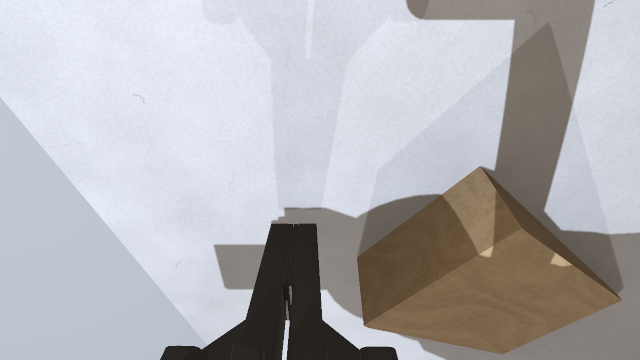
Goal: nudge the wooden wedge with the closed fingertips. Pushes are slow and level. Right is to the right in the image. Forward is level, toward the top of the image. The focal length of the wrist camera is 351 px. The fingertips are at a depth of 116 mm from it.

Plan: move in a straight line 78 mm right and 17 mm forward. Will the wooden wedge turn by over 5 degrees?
Yes
